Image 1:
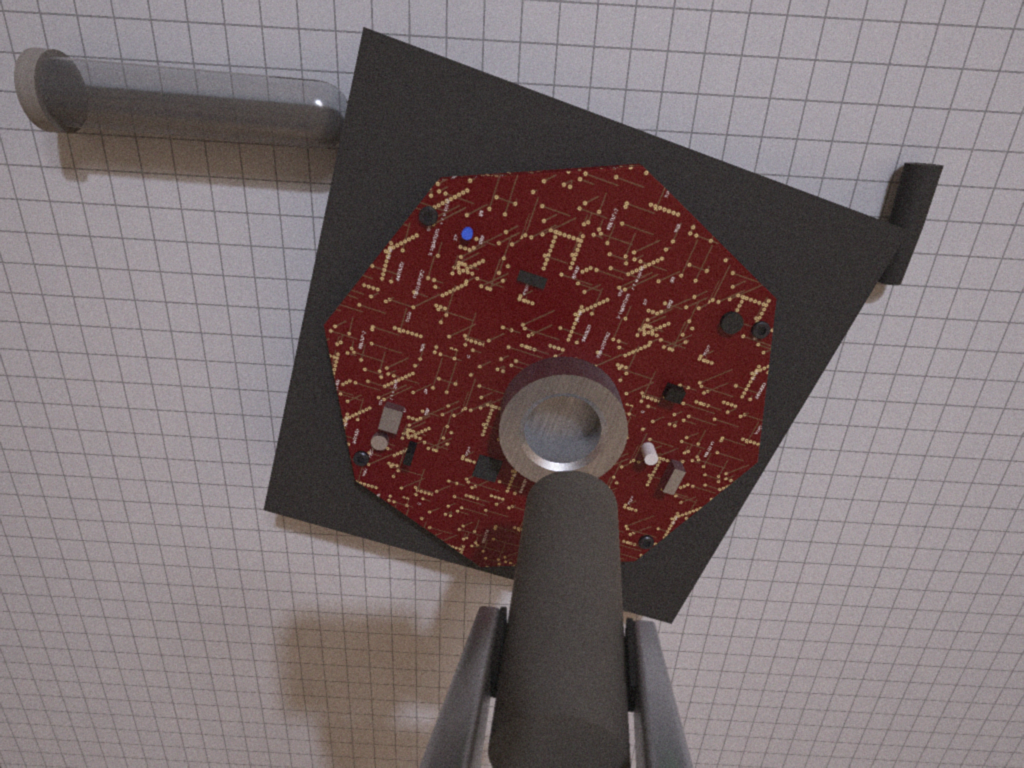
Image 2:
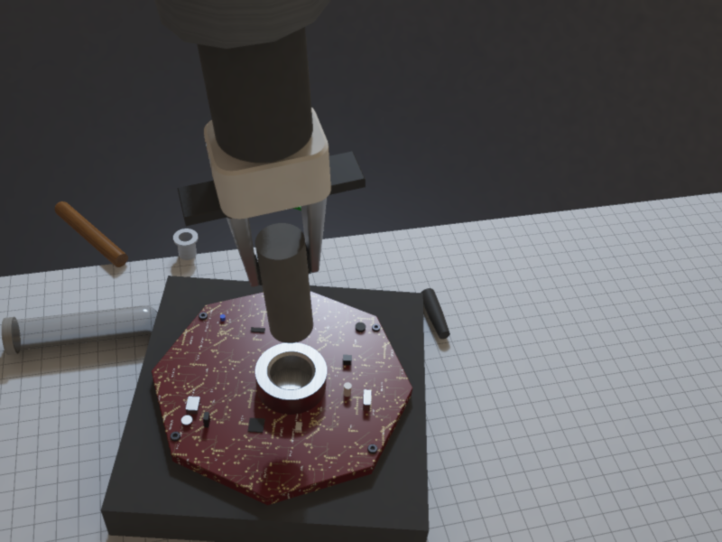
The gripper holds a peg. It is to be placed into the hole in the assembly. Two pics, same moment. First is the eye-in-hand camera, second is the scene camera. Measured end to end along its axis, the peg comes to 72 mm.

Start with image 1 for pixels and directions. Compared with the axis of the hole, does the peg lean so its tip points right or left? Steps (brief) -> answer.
Tip at (571,508)
50 mm back along its center line: (563,657)
If it were straight, that would be at (587,651)
The difference has a component of 23.9 px left
At about 4.77 px/mm, that's 23.9 / 4.77 = 5.0 mm
Its rear end leans asin(5.0 / 50) = 6° that way, so its tip points right
=> right
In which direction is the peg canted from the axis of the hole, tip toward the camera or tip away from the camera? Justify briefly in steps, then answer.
If it were straight, the peg would be seen about 36° from end-on
It's seen about 38° from end-on
Its rear end leans 38 - 36 = 2° away from the camera, so its tip points toward the camera
=> toward
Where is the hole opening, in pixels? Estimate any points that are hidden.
(563,433)
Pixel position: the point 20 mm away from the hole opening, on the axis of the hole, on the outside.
(566,464)
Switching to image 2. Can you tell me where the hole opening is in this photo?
(291,370)
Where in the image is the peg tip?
(291,325)
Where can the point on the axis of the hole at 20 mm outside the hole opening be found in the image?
(291,349)
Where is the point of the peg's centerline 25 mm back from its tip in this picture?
(287,298)
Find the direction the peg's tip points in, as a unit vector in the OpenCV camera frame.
[0.02, 0.66, 0.75]
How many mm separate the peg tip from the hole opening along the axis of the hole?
42.4 mm
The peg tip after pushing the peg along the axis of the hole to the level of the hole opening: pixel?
(291,370)
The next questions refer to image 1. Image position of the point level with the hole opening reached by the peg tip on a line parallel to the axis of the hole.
(563,434)
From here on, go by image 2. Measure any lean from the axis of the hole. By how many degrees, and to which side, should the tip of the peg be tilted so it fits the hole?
5° to the left
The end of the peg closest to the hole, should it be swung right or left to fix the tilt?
It should be swung left.
